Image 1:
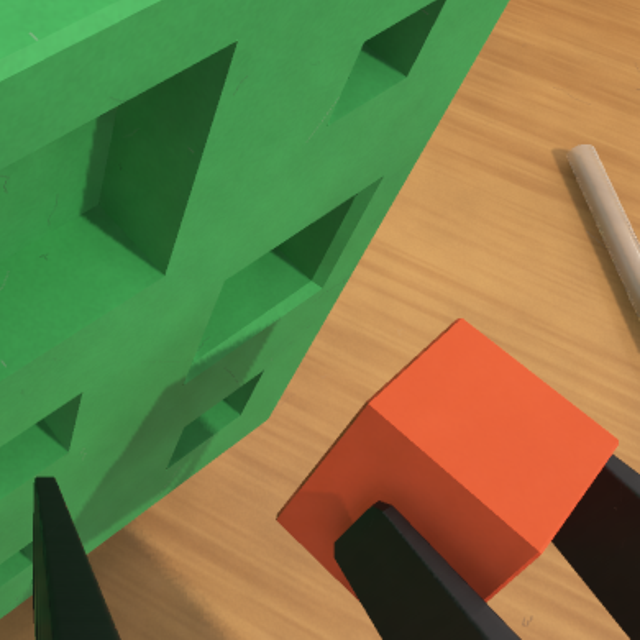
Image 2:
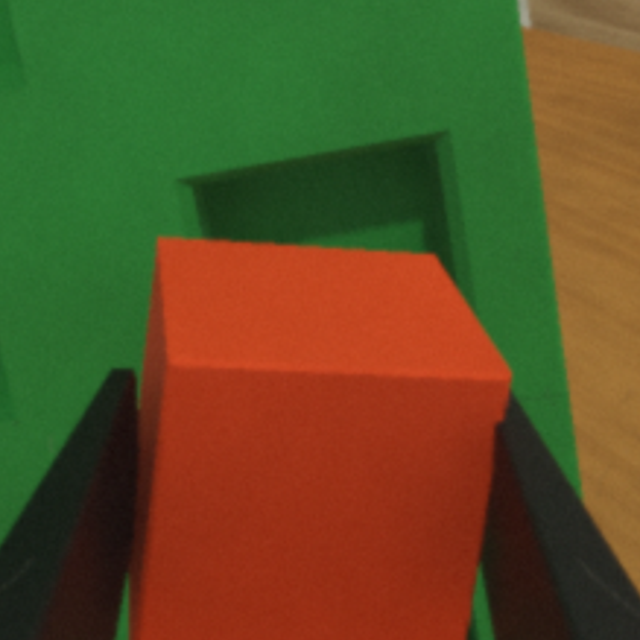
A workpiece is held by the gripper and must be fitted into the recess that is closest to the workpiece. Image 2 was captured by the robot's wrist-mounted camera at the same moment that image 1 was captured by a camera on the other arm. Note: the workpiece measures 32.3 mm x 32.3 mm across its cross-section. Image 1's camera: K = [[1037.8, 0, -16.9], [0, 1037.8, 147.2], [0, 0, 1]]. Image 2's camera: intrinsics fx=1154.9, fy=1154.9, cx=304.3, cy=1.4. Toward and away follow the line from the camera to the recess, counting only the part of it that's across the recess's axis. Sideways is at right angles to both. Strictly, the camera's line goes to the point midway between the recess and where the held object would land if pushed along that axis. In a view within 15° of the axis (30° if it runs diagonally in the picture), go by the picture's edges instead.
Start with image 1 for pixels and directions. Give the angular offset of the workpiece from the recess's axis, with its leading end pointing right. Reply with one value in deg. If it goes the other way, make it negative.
-5
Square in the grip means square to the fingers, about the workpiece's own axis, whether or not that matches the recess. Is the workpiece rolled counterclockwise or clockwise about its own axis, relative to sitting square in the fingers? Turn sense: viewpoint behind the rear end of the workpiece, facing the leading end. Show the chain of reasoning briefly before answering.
Across its leading end, its midline runs from [324, 469] to [414, 357]
Square in the fingers, that would run from [330, 463] to [407, 363]
So it's rolled about 8° clockwise
=> Clockwise
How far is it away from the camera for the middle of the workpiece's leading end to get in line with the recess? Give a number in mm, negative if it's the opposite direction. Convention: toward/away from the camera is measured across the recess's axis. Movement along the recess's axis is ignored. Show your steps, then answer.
Image 1: leading end at [366, 416], recess at [279, 284]
Image 2: leading end at [280, 374], recess at [335, 281]
Let g be the gap along the axis, d the offset away from image 1's camera, and s the offset to the right in image 1
s ≈ -5.3 mm
In image 1 it looks 24.9 mm out along the axis: 0.97 g + 0.24 d = 24.9
In image 2 it looks 9.2 mm out along the axis: 0.45 g + 0.76 d - 0.47 s = 9.2
Solving: g = 27.5 mm, d = -7.5 mm
=> 7.5
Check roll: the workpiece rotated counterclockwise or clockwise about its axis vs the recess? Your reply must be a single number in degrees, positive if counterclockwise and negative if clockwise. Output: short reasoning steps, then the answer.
Across its leading end, its midline runs from [324, 469] to [414, 357]
Matched to the recess, that would run from [339, 454] to [398, 373]
So it's rolled about 17° clockwise
=> -17
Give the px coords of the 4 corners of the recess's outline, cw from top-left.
[231, 281], [372, 187], [318, 288], [192, 375]
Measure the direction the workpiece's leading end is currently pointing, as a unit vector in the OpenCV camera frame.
[-0.65, -0.60, 0.47]
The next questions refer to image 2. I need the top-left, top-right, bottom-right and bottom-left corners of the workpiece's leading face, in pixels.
[161, 239], [428, 257], [390, 498], [132, 491]
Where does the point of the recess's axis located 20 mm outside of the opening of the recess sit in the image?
[348, 354]
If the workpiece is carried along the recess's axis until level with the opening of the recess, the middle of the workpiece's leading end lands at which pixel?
[272, 271]
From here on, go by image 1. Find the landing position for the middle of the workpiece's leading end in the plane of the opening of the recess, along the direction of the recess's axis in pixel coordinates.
[251, 297]
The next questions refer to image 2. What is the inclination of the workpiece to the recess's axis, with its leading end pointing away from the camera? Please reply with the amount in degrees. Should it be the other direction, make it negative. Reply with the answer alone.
1
